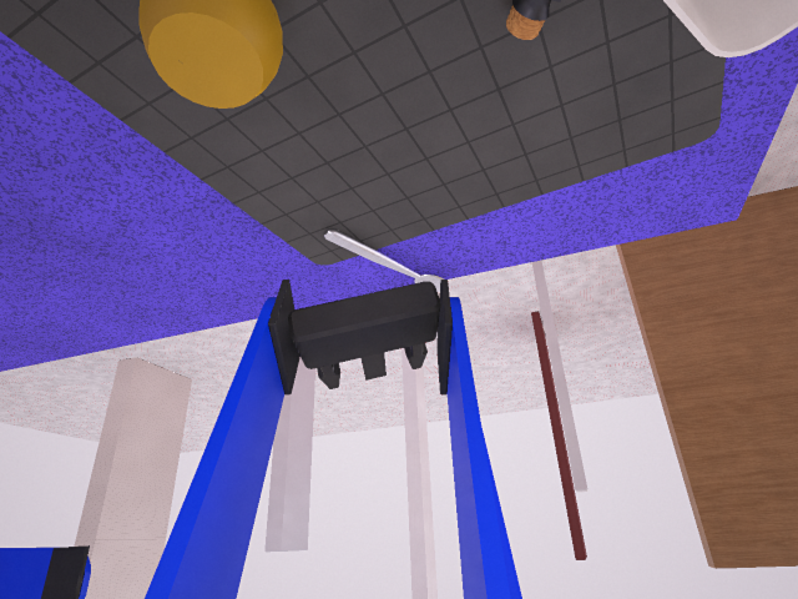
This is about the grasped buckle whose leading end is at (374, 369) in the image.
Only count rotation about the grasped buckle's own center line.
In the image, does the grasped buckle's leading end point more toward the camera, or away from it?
away
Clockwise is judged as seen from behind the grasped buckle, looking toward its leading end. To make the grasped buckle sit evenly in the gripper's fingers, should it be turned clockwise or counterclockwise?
clockwise
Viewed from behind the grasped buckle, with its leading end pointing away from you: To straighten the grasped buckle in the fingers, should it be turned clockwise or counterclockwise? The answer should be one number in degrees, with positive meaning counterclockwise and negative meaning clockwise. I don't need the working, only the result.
-14
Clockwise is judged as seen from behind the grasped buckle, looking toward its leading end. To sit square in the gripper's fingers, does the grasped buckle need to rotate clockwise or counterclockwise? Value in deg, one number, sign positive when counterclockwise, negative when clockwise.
-14
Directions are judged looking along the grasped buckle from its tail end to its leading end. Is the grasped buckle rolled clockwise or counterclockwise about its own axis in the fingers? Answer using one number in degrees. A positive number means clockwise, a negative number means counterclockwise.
-14
